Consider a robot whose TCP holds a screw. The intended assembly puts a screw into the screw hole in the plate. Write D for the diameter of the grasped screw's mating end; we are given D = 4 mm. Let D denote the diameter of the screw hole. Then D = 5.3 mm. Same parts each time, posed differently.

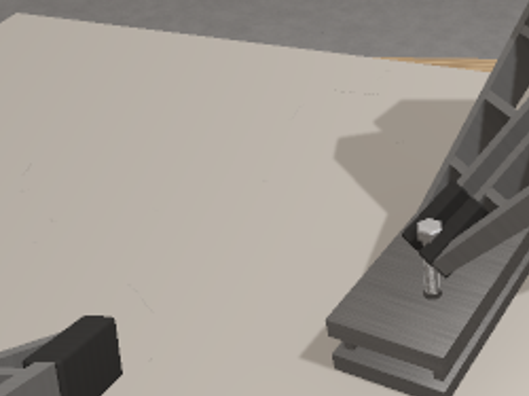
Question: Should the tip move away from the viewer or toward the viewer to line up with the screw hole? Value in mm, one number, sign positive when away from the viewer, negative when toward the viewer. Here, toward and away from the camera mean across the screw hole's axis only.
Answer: 0.0

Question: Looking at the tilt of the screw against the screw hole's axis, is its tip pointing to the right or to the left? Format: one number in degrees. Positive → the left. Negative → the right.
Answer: 0
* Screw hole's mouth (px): (432, 293)

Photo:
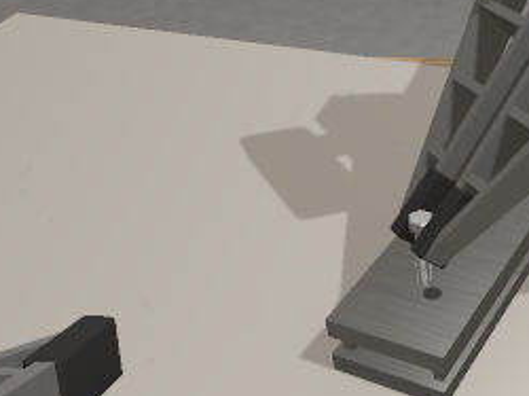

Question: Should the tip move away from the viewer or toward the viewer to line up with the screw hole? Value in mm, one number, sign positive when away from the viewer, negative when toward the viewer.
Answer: -3.6

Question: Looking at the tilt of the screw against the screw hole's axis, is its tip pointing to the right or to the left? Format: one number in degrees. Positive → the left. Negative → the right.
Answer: 0
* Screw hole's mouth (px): (432, 293)

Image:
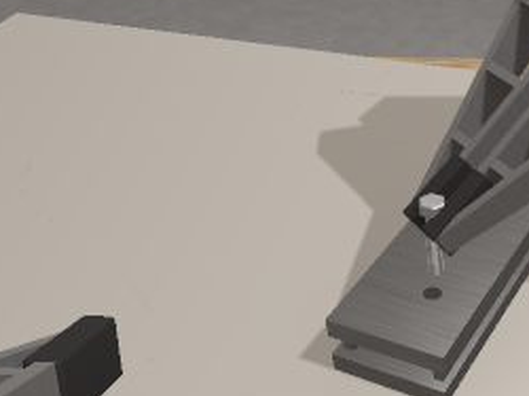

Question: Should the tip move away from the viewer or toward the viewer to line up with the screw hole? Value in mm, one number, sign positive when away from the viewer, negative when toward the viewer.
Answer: 2.7

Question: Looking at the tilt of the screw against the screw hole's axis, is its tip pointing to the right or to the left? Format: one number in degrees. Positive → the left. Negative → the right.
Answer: -1
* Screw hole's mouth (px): (432, 293)

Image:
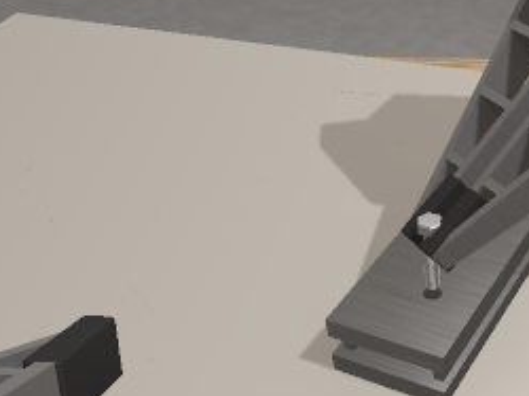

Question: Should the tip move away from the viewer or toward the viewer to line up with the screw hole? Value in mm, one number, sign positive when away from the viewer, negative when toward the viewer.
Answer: -0.1

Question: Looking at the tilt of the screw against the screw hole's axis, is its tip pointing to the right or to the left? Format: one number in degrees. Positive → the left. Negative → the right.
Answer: 0
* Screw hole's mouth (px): (432, 293)

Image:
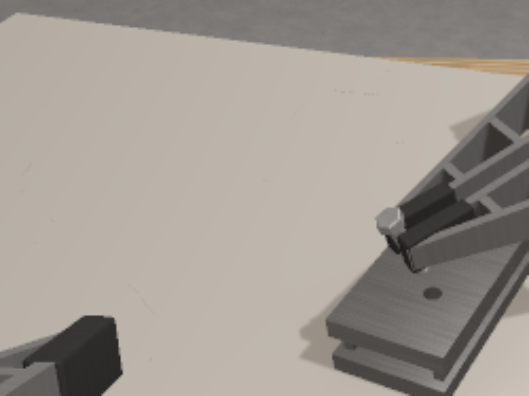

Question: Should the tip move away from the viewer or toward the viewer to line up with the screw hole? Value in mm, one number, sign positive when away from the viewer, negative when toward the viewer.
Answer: 3.5

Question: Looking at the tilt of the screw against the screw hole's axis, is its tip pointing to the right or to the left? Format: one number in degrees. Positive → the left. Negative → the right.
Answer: -21
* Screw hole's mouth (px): (432, 293)
